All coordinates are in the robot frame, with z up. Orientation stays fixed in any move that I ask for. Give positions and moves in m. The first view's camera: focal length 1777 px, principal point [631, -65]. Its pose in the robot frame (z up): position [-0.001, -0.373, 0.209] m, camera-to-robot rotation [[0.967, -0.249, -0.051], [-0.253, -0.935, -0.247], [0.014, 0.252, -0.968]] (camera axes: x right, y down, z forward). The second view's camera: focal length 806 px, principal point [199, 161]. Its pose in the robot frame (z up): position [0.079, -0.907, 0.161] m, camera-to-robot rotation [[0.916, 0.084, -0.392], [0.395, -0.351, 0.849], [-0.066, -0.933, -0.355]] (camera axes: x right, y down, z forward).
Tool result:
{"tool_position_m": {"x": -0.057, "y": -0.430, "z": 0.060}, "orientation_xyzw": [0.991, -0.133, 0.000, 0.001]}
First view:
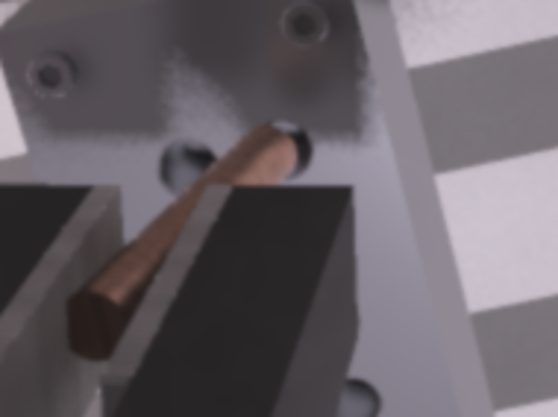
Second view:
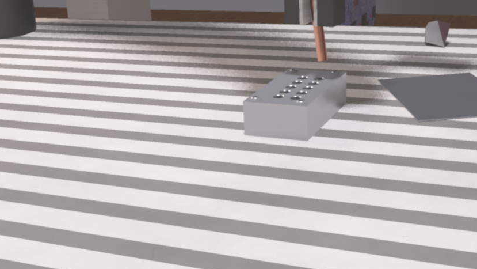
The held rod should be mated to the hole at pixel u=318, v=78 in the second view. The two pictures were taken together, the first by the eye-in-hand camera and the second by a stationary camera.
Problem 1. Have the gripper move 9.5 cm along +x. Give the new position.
{"x": 0.038, "y": -0.430, "z": 0.060}
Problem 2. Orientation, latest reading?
[0.991, -0.133, 0.000, 0.001]
